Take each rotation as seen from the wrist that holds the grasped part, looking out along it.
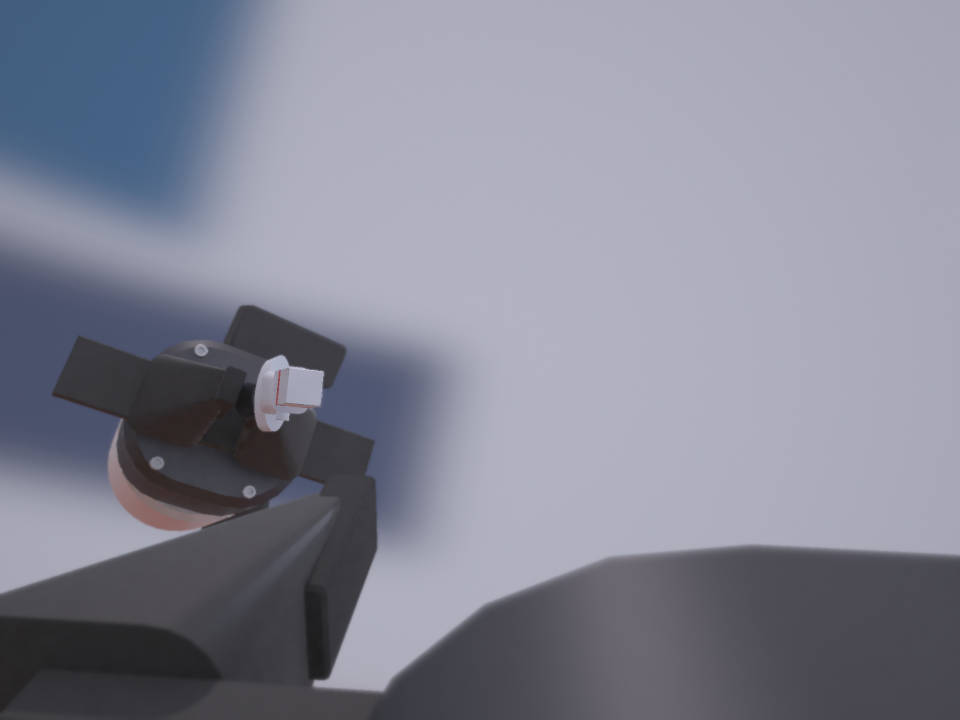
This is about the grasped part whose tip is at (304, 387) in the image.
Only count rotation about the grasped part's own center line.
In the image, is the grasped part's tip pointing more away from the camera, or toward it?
Toward
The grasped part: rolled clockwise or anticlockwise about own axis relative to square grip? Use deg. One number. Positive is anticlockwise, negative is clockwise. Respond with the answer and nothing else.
-15
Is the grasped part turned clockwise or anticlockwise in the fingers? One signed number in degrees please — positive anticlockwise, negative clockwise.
-15
